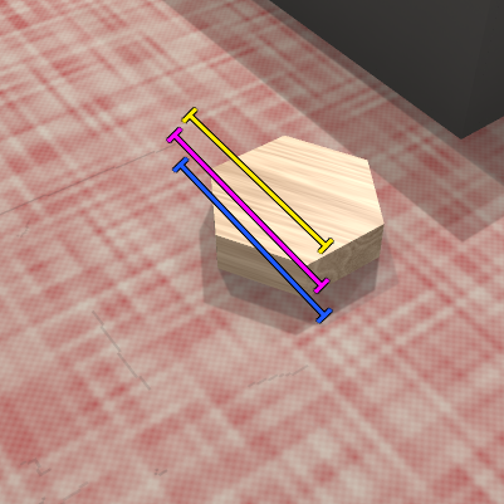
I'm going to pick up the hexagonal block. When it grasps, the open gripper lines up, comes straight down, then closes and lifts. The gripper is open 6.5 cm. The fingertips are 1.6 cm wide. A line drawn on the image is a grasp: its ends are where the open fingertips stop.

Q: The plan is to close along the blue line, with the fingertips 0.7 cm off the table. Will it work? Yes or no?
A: Yes
